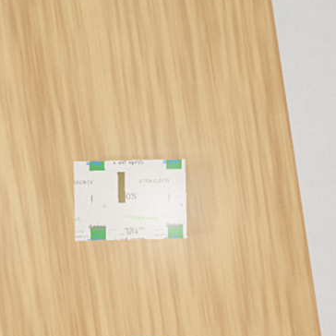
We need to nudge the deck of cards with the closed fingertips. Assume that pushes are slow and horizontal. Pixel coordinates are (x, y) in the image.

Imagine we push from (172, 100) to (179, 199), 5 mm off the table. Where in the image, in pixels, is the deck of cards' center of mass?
(131, 200)

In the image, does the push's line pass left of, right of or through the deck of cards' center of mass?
Right of it

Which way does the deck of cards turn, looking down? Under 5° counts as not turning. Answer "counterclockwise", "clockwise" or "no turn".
clockwise
